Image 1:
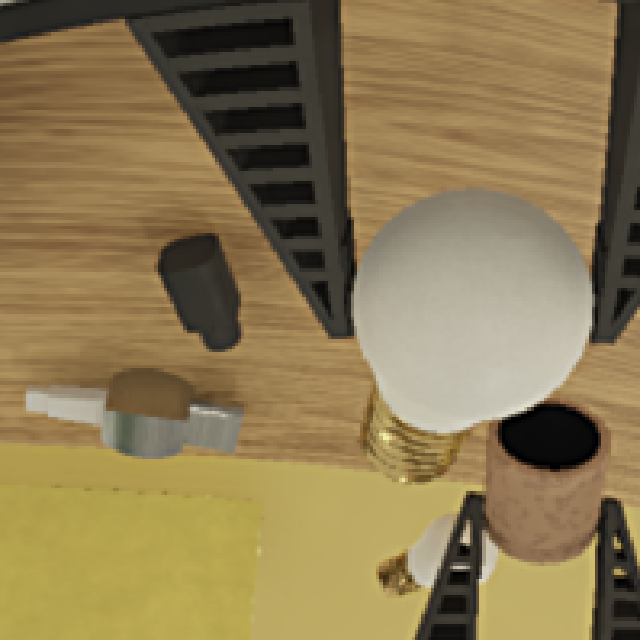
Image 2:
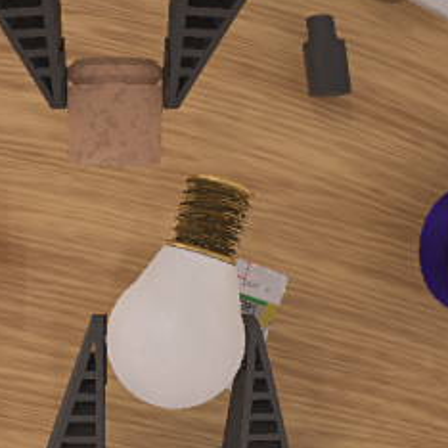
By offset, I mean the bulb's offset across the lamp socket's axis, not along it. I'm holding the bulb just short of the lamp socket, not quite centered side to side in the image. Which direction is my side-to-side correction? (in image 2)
Leftward.

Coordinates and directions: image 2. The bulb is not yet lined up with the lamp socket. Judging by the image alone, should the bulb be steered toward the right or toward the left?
Toward the left

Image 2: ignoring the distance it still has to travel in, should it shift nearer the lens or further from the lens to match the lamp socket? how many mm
further from the lens, 5 mm

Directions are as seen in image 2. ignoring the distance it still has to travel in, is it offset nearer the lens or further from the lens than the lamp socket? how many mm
nearer the lens, 5 mm

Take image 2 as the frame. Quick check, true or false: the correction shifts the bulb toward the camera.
False

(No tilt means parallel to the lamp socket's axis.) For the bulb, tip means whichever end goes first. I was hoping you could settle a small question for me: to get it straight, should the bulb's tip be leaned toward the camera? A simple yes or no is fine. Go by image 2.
Yes

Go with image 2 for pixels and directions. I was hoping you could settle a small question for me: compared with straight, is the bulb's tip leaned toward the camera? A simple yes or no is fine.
No

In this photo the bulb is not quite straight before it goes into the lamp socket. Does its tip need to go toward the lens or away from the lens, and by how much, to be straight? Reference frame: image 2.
Toward the lens, 17.1°

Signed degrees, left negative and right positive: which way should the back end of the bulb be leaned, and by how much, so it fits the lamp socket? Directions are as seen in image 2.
+14.7°

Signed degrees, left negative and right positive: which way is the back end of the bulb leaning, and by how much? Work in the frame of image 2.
-14.7°
